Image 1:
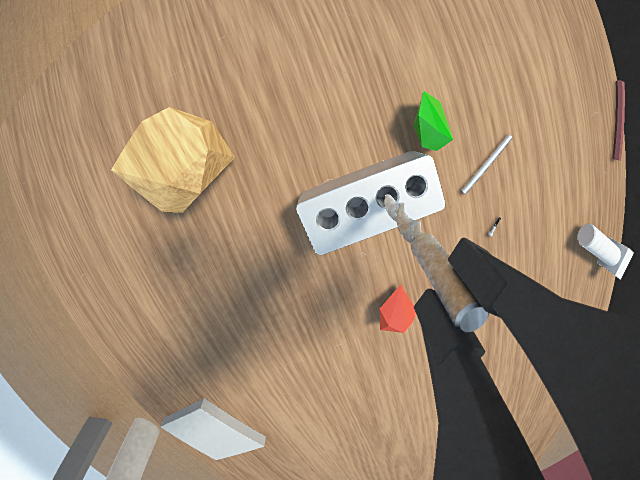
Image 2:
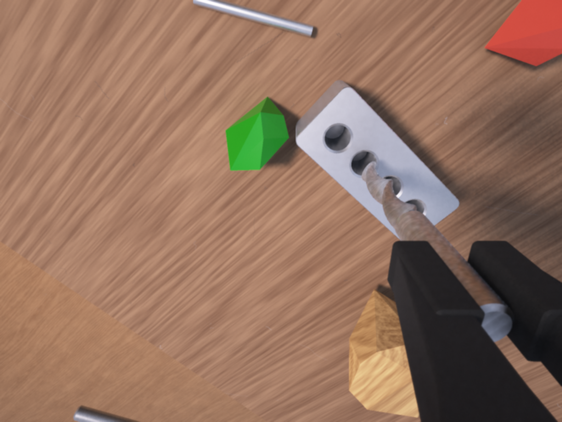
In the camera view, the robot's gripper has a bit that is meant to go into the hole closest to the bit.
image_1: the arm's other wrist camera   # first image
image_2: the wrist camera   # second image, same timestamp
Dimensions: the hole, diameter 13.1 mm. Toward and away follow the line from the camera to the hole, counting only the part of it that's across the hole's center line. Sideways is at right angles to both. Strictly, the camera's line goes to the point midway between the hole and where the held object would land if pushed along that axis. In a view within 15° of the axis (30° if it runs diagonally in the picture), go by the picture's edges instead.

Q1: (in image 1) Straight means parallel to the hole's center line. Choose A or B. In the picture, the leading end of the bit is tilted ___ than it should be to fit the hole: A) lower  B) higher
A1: B
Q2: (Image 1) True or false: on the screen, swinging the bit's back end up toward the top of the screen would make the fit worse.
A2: False
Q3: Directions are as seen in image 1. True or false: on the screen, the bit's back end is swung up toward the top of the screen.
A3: False
